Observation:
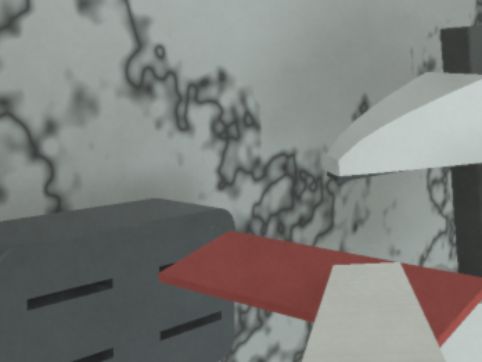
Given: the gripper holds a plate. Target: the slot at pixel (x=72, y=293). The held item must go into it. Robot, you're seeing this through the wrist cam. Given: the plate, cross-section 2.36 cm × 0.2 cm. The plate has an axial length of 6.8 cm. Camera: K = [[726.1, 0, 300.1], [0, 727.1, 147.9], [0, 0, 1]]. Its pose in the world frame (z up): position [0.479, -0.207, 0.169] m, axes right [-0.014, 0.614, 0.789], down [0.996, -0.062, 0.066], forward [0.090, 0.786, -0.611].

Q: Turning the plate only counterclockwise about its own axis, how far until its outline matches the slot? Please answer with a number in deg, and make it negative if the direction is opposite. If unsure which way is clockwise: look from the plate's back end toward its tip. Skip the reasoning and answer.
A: -15
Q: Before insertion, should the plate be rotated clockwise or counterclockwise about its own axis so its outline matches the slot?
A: clockwise
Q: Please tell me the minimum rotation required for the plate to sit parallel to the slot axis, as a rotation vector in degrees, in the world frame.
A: [0, 0, 0]
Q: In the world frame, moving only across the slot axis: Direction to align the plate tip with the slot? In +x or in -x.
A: +x
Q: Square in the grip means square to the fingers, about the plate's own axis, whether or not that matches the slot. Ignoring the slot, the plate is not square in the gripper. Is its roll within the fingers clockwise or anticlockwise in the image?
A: Anticlockwise
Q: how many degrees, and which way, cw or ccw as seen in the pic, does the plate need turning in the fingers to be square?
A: 7° cw
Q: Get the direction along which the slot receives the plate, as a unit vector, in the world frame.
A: [0.00, 0.00, -1.00]
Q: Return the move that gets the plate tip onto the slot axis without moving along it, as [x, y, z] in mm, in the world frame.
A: [11.7, -13.6, 0.0]
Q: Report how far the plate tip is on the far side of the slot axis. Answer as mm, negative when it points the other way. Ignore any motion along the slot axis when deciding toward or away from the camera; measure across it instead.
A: 8.0
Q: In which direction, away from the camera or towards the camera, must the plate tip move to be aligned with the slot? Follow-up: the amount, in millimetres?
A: towards, 8.0 mm
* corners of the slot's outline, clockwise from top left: [27, 299], [113, 278], [113, 288], [27, 310]
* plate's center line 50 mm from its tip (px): [378, 295]
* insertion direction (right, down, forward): [-0.79, -0.07, 0.61]
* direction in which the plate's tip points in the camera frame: [-0.79, -0.07, 0.61]
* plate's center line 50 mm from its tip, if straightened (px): [378, 295]
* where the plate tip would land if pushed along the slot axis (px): [117, 237]
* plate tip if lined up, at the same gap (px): [150, 318]
